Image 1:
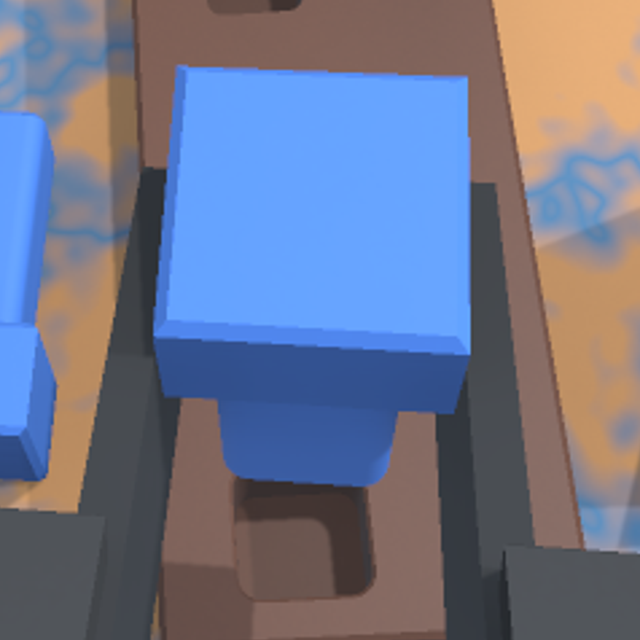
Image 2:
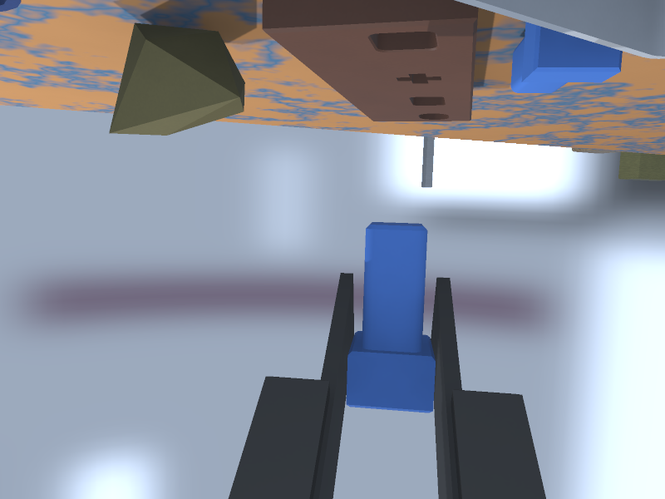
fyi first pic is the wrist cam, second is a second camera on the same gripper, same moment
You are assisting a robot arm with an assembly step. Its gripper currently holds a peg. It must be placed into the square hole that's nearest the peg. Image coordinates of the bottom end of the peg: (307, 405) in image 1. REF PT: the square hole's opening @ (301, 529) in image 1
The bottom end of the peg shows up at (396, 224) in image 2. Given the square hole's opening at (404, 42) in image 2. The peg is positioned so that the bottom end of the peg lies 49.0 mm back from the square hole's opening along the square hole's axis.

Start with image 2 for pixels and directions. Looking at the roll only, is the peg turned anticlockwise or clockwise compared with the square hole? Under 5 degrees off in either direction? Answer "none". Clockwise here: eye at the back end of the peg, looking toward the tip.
clockwise
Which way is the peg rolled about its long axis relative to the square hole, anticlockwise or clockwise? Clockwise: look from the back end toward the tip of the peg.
clockwise
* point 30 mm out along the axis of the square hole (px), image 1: (304, 460)
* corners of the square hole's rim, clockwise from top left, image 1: (230, 467), (360, 460), (374, 593), (239, 600)
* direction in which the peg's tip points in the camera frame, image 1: [0.09, 0.48, 0.87]
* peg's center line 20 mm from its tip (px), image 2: (393, 294)
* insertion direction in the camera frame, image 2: [0.03, -0.99, -0.11]
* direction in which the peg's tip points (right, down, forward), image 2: [0.03, -0.99, -0.11]
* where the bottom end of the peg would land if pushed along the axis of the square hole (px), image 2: (404, 42)
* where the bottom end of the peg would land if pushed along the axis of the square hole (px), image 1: (300, 528)
